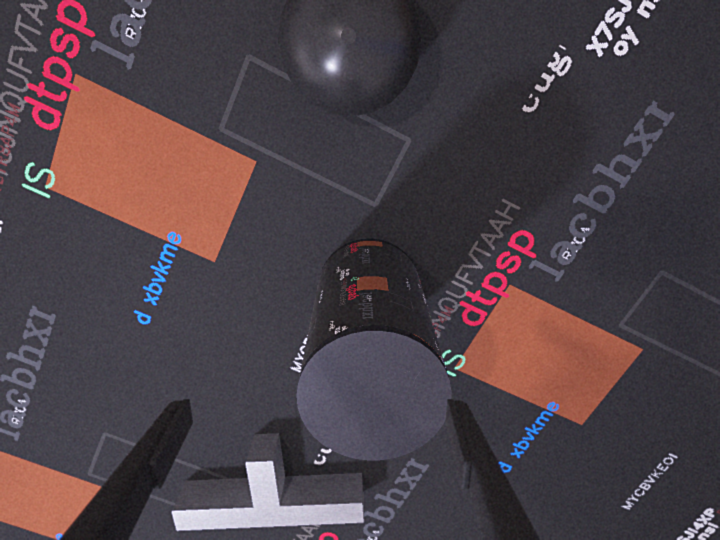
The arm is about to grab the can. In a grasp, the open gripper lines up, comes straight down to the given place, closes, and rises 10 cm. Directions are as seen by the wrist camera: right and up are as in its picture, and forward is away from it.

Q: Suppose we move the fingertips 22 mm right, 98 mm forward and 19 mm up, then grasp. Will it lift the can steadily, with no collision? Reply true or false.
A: false

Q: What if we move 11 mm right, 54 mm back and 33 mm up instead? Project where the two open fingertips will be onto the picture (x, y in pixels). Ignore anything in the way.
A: (134, 284) and (592, 285)

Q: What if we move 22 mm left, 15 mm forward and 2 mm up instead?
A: (129, 389) and (356, 389)
